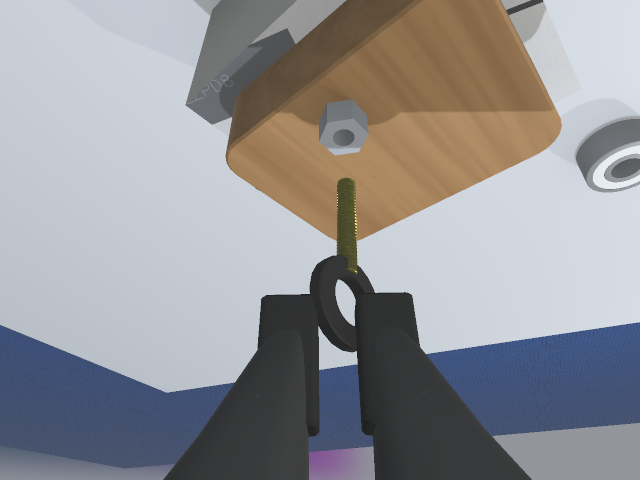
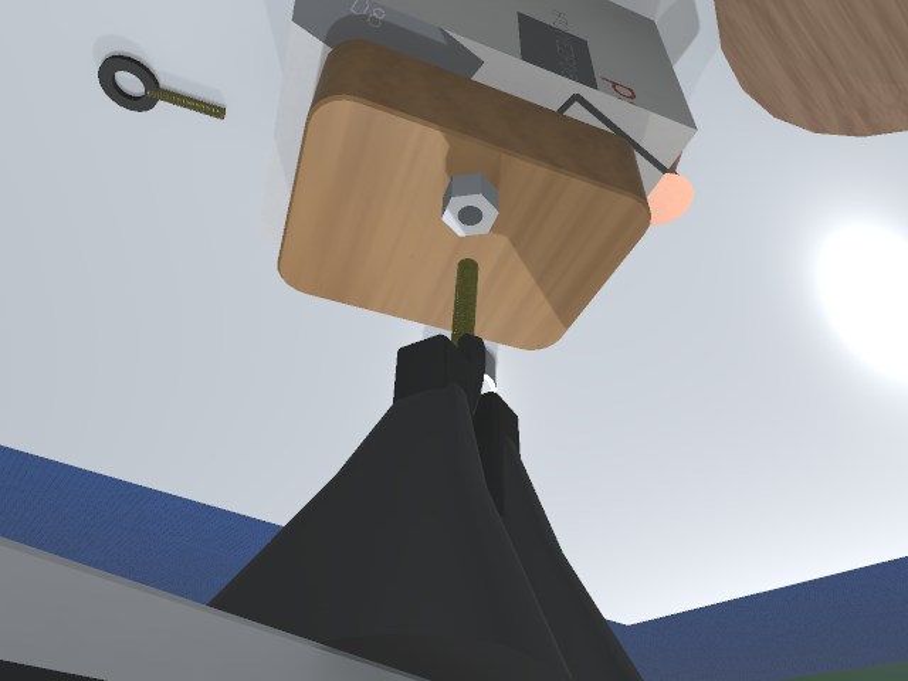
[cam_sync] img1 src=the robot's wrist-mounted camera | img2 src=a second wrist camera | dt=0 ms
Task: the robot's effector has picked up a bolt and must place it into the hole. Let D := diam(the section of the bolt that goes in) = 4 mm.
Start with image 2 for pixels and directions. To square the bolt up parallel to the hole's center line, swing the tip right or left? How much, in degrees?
2° left
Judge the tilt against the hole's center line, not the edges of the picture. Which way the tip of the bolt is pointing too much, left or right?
It points too much to the right.
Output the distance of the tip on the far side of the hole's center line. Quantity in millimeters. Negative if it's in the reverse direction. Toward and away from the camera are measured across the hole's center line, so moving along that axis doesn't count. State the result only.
0.3
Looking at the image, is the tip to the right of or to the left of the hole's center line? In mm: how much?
0.2 mm left
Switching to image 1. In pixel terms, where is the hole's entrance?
[343, 137]
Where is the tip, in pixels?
[346, 183]
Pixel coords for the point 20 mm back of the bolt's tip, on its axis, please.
[346, 264]
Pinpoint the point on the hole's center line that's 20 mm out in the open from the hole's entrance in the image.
[346, 204]
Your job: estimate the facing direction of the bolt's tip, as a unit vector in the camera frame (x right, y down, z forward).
[0.02, -0.83, 0.55]
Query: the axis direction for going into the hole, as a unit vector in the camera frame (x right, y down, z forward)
[-0.01, -0.82, 0.58]
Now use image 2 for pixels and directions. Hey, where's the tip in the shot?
[468, 265]
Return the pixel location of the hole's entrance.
[470, 215]
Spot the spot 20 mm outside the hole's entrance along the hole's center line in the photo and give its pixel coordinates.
[469, 288]
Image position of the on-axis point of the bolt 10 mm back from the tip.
[465, 305]
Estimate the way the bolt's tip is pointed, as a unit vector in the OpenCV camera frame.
[0.05, -0.77, 0.64]
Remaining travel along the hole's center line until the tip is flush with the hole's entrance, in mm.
13.9 mm
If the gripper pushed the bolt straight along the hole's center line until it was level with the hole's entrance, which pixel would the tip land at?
[468, 216]
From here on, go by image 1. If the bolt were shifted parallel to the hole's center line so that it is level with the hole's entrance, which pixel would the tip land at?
[344, 138]
